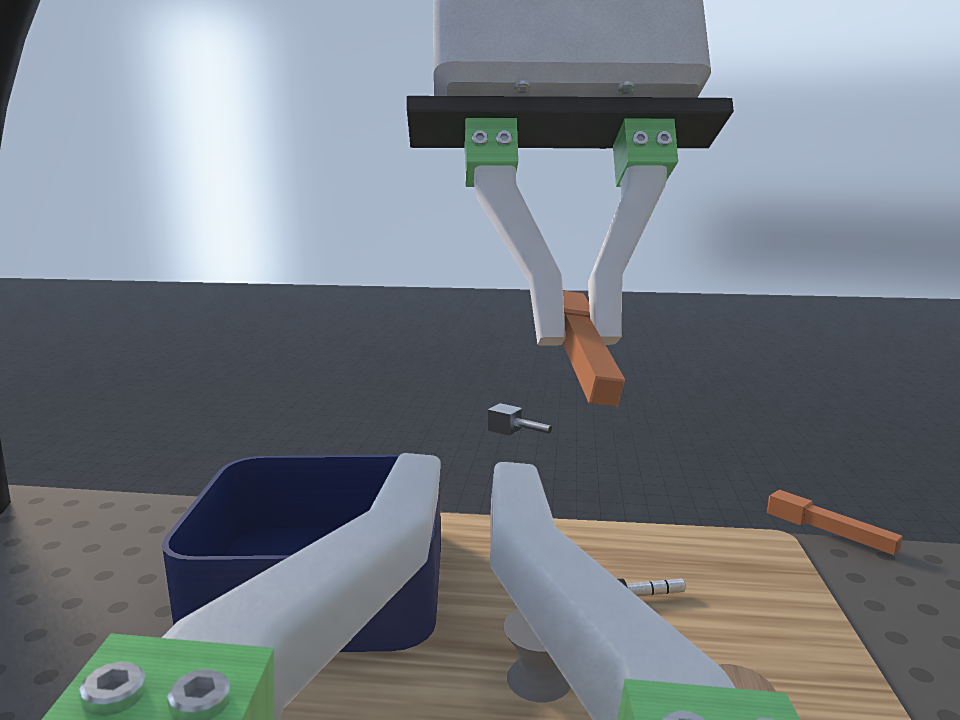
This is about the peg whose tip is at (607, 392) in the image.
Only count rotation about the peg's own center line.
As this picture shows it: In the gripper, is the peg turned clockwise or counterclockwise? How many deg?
8.8 degrees clockwise
